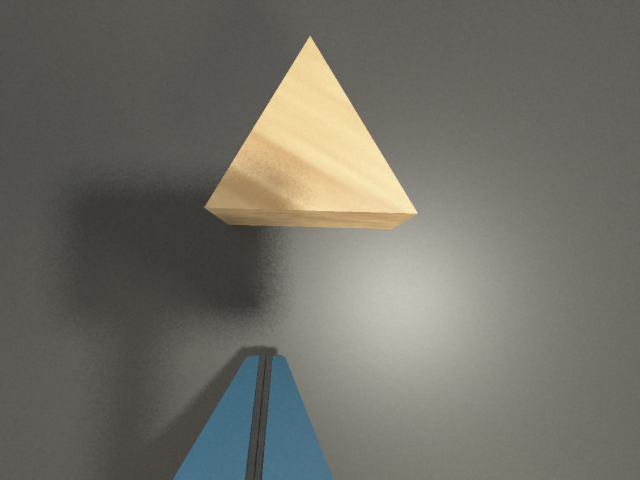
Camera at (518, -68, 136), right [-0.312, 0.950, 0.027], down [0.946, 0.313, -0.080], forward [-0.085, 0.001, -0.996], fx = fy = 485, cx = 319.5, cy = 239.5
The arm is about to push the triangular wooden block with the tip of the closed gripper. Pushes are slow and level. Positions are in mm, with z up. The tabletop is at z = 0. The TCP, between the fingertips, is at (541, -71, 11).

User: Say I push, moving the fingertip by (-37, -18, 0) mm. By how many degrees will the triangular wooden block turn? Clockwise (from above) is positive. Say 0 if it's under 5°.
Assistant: 15

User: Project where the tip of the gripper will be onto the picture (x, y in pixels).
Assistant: (245, 200)

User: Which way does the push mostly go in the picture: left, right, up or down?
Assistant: up

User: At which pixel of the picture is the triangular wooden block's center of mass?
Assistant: (310, 168)

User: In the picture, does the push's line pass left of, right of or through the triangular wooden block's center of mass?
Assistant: Left of it
